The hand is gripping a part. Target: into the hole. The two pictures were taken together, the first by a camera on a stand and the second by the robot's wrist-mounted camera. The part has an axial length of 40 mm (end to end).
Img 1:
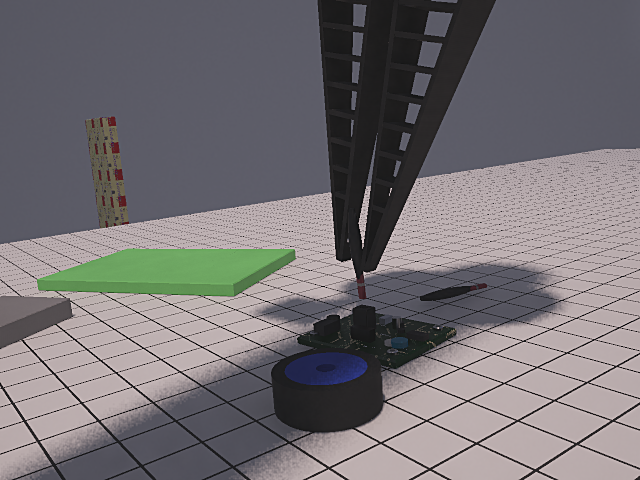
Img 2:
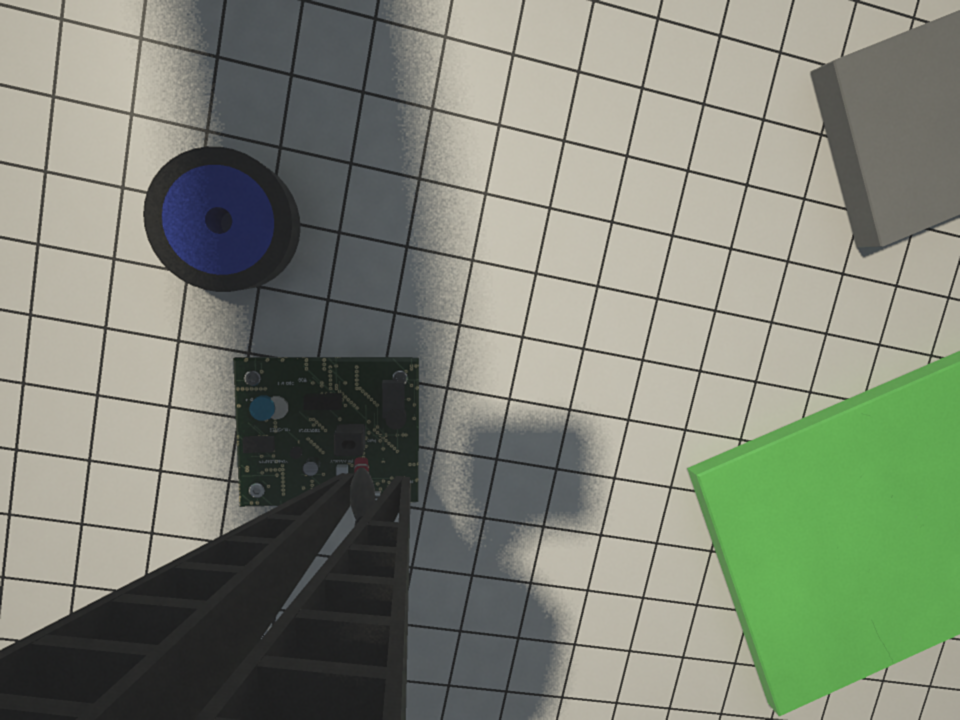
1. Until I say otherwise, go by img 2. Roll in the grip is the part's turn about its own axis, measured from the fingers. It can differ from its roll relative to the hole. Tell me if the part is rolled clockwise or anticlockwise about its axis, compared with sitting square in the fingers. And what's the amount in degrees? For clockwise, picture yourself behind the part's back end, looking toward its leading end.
0°
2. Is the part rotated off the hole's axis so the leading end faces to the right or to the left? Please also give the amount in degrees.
Left, 5°
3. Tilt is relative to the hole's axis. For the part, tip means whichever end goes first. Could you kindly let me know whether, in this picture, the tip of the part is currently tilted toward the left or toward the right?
The tip is tilted toward the left.
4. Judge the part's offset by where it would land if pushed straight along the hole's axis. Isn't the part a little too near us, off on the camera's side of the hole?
No
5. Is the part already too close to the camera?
No
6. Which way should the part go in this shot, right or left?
It should go left.
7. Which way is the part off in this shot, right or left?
It's off to the right.
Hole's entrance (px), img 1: (363, 307)
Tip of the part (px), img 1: (362, 298)
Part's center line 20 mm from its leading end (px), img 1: (357, 253)
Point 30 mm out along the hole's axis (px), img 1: (359, 239)
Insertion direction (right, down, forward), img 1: [0.07, 0.98, 0.18]
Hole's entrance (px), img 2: (348, 444)
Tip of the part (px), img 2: (361, 461)
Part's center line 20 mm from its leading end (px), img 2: (362, 487)
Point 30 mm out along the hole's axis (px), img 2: (336, 482)
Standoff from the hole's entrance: 2.5 mm
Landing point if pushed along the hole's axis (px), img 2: (361, 458)
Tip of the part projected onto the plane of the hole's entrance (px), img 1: (363, 303)
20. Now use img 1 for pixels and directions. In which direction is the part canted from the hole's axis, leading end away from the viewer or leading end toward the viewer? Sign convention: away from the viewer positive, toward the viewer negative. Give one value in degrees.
-3
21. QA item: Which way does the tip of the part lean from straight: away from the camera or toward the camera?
The tip leans 3° toward the camera.
